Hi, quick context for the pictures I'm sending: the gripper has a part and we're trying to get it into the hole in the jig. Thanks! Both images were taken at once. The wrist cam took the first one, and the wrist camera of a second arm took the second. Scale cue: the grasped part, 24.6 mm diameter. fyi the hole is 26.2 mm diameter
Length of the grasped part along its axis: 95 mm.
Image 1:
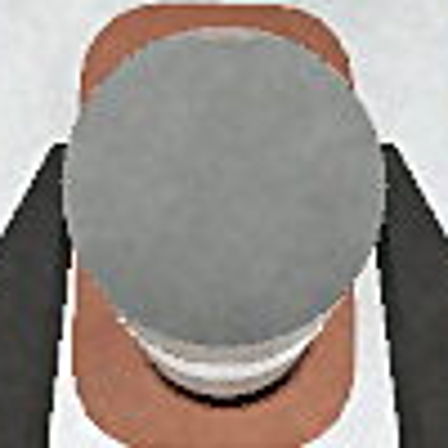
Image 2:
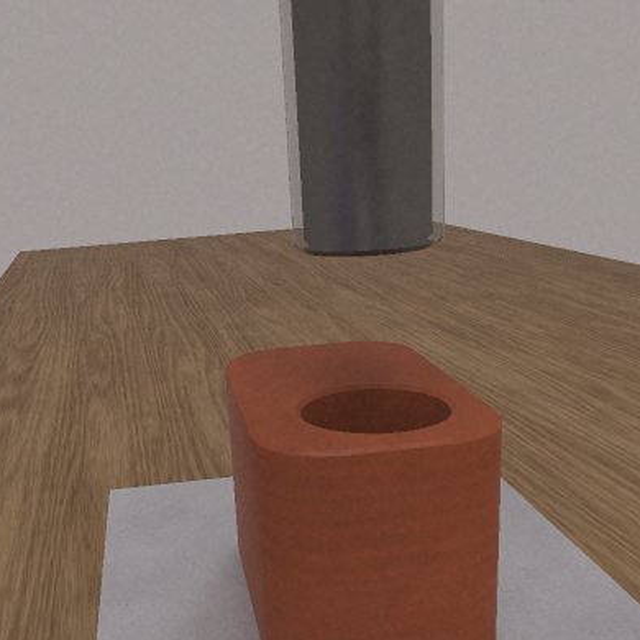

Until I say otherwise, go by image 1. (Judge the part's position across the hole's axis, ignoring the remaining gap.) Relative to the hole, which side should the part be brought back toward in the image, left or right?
Right
